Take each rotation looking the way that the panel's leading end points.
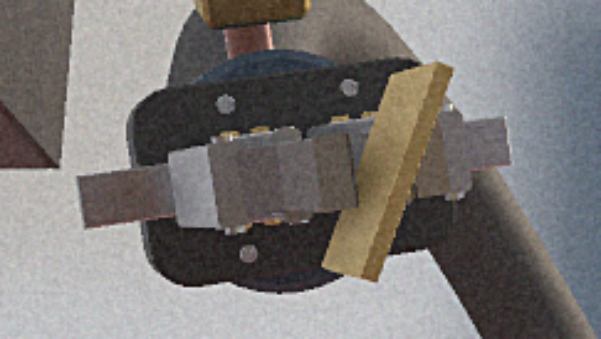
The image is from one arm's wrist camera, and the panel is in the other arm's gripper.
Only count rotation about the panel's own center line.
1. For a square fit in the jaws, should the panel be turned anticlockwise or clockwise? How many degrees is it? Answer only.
Clockwise, 29 degrees
